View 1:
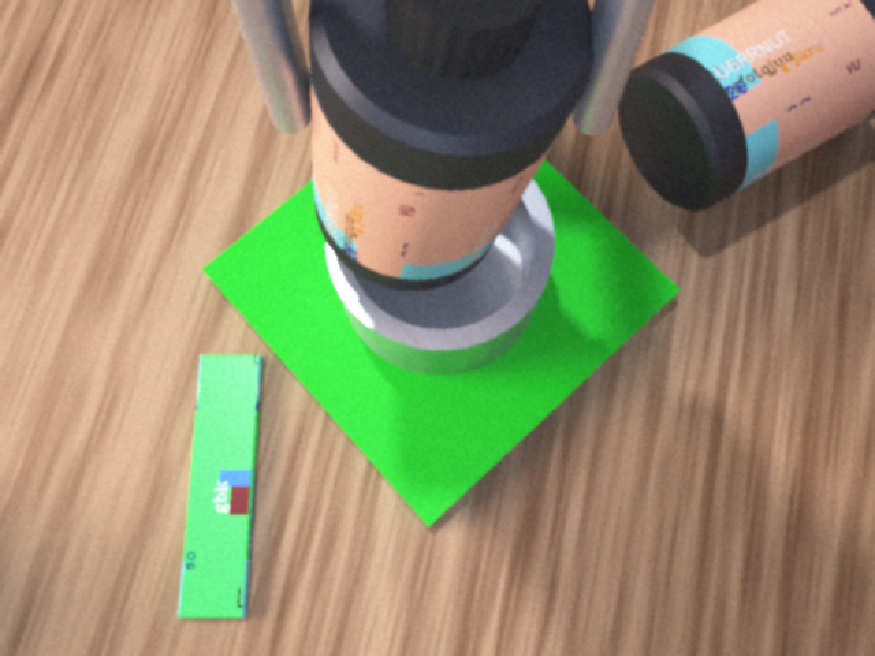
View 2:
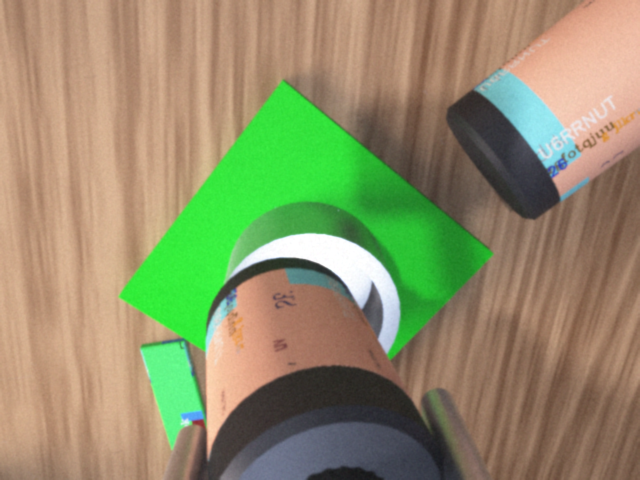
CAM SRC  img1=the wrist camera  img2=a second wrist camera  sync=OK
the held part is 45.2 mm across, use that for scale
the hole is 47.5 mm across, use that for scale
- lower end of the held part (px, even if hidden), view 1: (408, 204)
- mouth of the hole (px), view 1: (440, 238)
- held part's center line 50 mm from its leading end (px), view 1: (437, 93)
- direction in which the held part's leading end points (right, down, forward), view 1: [-0.14, 0.25, 0.96]
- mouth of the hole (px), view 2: (309, 319)
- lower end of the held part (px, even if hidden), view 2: (282, 323)
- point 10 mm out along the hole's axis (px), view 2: (310, 335)
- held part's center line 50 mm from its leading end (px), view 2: (313, 434)
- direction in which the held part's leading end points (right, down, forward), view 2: [-0.20, -0.35, 0.92]
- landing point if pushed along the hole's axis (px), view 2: (282, 308)
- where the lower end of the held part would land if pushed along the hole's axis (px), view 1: (409, 219)
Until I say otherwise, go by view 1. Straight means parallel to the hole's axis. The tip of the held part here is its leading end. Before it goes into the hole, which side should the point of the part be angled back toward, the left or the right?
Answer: It should be angled back toward the right.
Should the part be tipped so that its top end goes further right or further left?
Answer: left
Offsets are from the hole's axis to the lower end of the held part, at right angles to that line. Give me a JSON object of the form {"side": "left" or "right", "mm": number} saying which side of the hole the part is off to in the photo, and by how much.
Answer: {"side": "left", "mm": 8}
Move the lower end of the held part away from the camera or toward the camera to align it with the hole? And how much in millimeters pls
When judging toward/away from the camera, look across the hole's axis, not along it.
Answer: toward, 6 mm
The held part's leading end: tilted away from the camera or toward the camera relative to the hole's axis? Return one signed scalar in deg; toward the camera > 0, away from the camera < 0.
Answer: -1
